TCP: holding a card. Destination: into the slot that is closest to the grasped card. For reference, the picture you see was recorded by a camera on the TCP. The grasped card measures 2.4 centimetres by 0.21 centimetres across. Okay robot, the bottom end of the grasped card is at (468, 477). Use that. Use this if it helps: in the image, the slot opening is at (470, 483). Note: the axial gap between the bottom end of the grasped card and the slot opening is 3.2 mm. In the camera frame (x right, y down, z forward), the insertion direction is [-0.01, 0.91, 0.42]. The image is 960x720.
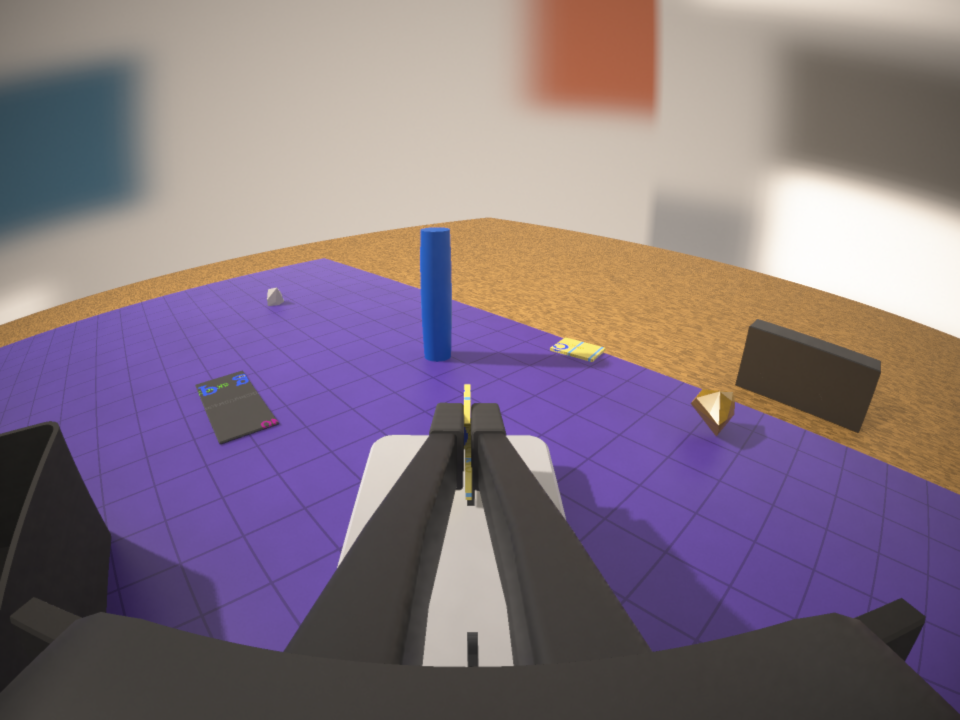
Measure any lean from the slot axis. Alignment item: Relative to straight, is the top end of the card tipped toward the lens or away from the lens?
The top end is tipped 2° toward the lens.
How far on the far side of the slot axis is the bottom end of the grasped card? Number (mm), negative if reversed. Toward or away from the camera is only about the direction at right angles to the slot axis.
-0.5
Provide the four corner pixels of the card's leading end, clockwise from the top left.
(465, 457), (471, 457), (471, 500), (465, 500)
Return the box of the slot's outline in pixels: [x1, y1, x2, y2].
[466, 463, 475, 506]
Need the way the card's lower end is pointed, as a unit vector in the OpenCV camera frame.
[0.00, 0.90, 0.44]
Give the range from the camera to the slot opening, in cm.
17.2 cm
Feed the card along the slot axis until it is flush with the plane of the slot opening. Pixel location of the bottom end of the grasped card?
(468, 484)
